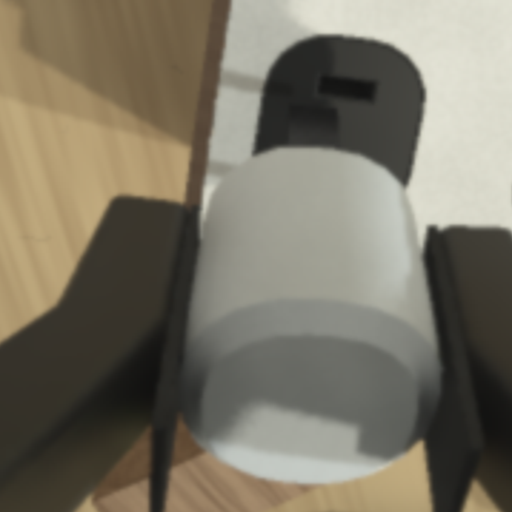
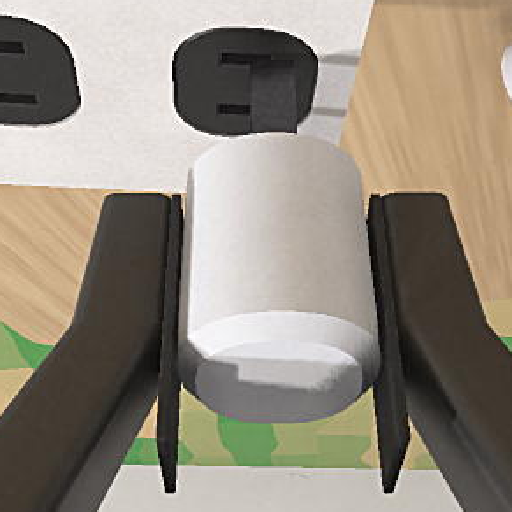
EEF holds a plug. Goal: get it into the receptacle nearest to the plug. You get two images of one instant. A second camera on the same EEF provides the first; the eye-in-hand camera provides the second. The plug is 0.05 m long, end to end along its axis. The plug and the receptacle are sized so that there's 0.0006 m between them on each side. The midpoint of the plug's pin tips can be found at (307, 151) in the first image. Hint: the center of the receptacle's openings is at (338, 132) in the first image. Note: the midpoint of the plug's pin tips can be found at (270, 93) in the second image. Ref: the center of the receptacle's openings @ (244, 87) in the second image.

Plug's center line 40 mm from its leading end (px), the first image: (308, 348)
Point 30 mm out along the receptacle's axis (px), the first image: (360, 225)
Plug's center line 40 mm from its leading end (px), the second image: (276, 315)
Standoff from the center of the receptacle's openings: 2.7 mm
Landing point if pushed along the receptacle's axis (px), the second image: (270, 79)
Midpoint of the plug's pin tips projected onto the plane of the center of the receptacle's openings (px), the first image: (306, 144)
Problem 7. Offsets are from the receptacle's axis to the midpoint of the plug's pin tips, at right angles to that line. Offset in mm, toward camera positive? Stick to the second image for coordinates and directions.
2.1 mm
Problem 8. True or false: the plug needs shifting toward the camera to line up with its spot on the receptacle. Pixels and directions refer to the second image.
False
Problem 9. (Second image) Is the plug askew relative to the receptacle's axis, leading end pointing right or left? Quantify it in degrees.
Left, 2 deg
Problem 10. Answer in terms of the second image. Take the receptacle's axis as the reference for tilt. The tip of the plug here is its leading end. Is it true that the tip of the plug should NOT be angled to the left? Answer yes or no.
yes
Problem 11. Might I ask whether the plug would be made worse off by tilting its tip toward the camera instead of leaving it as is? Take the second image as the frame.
No
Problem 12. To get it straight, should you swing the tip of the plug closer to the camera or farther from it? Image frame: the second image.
closer
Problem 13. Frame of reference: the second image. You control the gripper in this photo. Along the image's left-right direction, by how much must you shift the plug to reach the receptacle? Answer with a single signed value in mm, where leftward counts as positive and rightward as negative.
+4.1 mm
